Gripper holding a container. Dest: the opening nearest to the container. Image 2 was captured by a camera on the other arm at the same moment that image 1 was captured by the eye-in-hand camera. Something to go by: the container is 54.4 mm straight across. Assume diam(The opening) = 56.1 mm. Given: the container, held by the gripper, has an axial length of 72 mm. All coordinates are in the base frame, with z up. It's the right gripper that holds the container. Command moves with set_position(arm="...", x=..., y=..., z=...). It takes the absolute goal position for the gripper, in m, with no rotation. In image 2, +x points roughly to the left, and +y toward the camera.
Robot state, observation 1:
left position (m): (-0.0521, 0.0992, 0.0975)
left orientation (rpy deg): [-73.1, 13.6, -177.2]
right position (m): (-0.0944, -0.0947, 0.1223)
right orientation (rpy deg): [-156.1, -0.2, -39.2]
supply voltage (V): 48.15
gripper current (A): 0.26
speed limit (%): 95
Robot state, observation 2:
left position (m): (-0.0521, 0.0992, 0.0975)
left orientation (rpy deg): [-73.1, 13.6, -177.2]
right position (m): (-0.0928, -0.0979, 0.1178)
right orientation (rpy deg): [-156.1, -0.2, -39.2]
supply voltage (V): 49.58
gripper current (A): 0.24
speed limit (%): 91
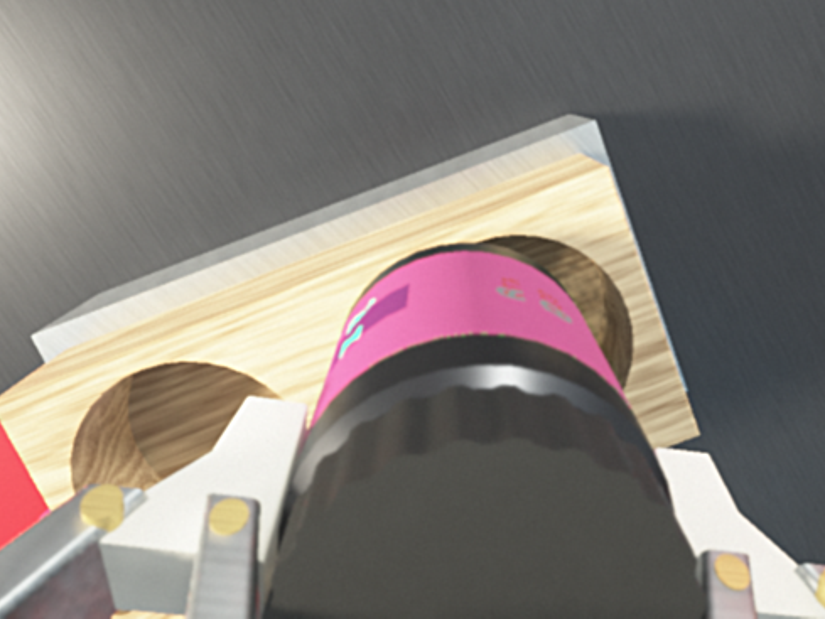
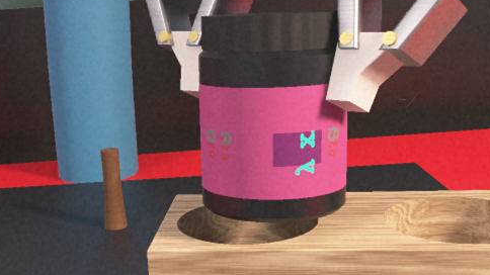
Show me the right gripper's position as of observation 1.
(-0.0944, -0.0947, 0.1223)
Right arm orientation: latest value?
[-156.1, -0.2, -39.2]
